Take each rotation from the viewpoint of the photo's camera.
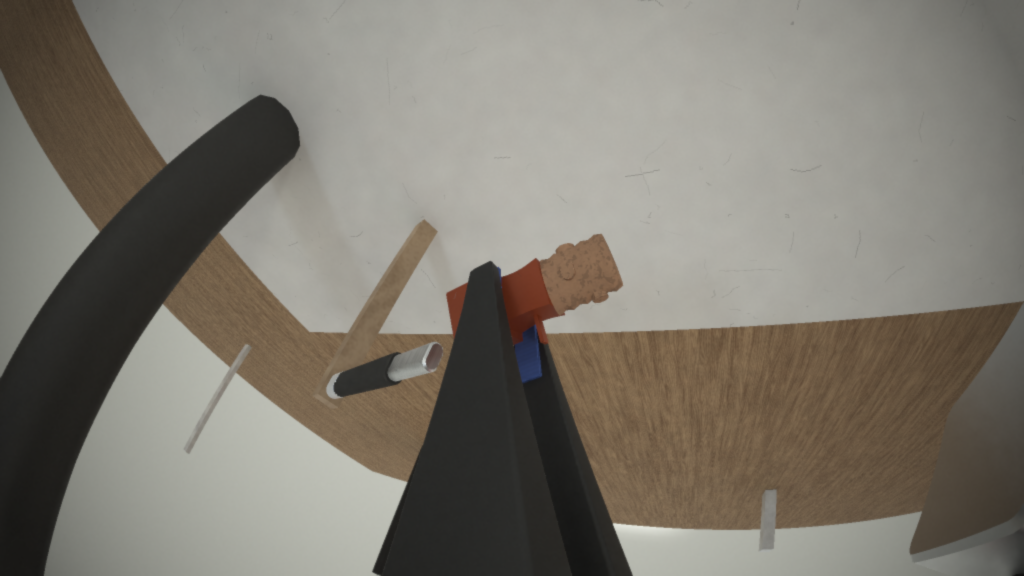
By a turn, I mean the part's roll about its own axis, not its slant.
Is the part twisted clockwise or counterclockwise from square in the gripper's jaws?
counterclockwise
